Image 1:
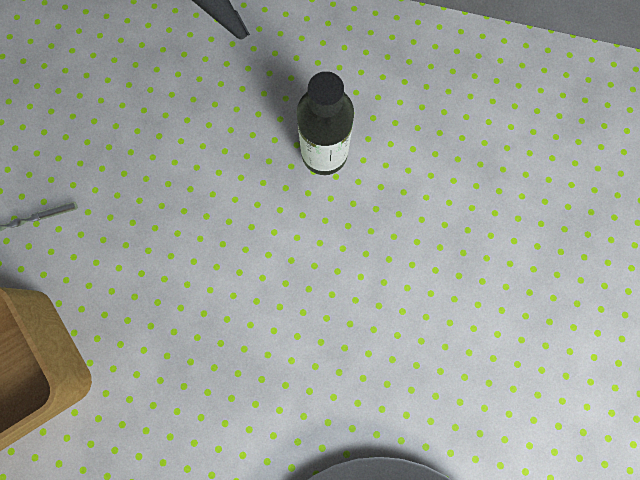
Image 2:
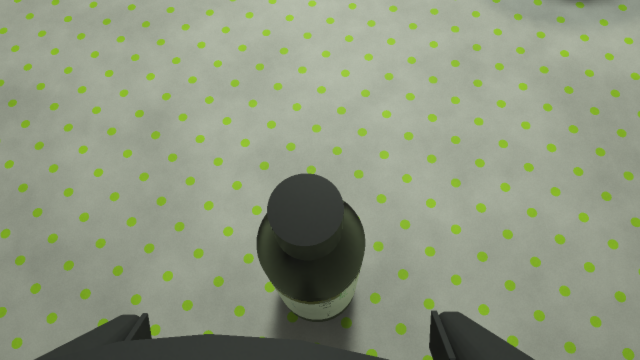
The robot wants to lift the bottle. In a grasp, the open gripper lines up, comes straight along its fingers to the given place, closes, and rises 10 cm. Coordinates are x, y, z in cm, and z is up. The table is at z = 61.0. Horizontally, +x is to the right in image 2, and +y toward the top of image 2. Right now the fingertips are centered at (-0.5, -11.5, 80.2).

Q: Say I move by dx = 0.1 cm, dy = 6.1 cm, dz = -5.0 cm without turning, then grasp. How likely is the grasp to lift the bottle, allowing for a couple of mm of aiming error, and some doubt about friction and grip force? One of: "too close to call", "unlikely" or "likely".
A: too close to call

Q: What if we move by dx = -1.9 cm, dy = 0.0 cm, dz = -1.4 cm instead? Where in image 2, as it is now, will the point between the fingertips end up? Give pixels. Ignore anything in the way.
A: (220, 335)

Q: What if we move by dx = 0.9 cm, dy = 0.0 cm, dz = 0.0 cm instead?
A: (326, 329)

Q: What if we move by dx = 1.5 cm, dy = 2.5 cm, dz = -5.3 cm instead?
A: (346, 270)

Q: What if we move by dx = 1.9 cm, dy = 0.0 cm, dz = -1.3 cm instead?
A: (367, 334)

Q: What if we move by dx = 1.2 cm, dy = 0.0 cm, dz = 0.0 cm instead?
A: (340, 329)

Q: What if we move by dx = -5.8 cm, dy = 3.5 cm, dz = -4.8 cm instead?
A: (143, 241)

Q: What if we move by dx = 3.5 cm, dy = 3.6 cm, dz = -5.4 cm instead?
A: (398, 241)

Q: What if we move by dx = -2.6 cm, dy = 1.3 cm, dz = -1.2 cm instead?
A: (199, 283)
